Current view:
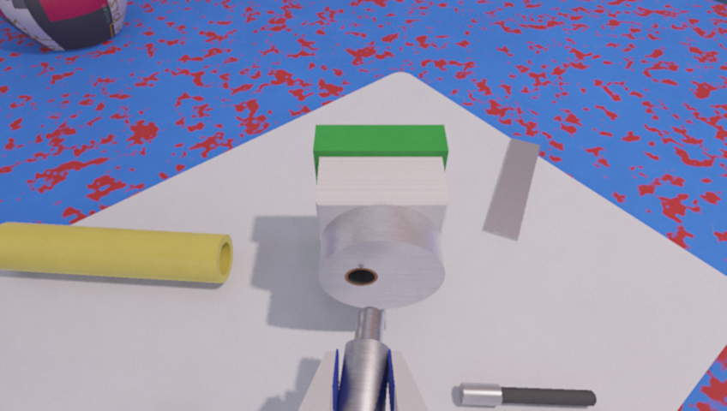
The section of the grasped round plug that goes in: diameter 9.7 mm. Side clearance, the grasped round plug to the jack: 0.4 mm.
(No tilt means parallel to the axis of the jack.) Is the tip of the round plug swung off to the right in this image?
Yes.
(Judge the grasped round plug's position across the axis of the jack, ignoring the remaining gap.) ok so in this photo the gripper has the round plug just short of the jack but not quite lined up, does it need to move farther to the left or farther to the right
farther to the left
